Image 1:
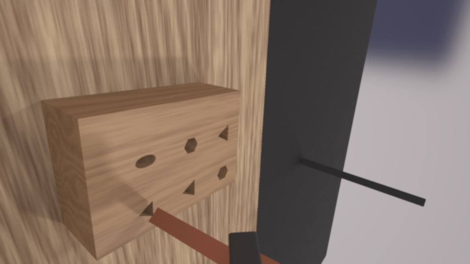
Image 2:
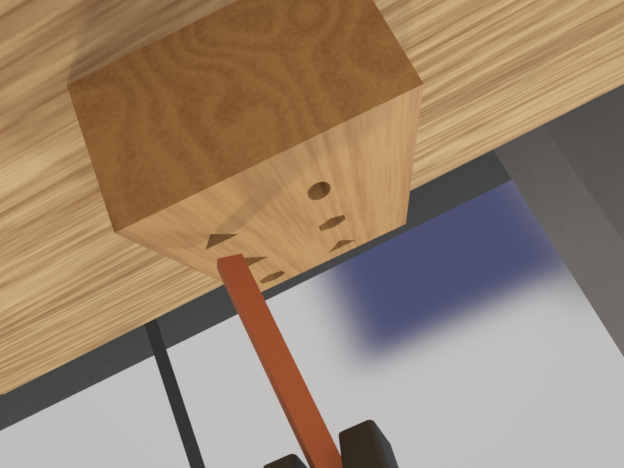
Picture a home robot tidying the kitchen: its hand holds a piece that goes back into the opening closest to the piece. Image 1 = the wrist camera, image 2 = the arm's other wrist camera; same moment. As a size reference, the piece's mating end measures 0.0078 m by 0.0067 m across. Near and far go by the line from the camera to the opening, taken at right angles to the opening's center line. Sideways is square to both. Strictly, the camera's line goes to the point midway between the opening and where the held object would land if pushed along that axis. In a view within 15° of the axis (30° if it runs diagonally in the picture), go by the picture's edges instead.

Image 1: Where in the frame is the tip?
(155, 215)

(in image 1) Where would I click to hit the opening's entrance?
(148, 210)

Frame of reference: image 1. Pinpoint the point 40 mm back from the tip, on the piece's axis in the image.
(216, 251)

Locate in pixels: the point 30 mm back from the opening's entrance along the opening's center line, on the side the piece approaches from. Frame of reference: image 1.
(188, 239)

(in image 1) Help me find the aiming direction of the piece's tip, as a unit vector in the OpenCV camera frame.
[-0.80, -0.19, 0.57]

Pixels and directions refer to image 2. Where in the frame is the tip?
(225, 260)

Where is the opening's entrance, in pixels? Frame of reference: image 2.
(218, 239)

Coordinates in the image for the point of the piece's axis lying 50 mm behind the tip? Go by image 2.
(318, 455)

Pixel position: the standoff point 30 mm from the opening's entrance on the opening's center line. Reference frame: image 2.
(262, 351)

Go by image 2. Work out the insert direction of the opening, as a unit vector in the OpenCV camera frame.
[-0.40, -0.87, 0.29]

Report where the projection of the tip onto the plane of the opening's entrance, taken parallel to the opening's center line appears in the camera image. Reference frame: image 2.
(217, 240)

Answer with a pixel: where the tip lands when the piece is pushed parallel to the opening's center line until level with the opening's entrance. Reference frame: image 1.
(148, 211)

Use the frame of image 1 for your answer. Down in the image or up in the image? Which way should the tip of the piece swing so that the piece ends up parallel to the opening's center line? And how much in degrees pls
up, 3°

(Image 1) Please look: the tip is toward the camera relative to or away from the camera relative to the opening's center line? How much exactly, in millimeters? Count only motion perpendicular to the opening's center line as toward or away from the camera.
0 mm

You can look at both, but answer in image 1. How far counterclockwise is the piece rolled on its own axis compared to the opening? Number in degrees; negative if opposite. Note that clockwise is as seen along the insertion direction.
9

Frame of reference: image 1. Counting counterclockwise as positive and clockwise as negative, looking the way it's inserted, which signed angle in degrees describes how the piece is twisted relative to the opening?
9°

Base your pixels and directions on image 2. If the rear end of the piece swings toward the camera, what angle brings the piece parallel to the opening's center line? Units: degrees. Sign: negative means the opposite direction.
1
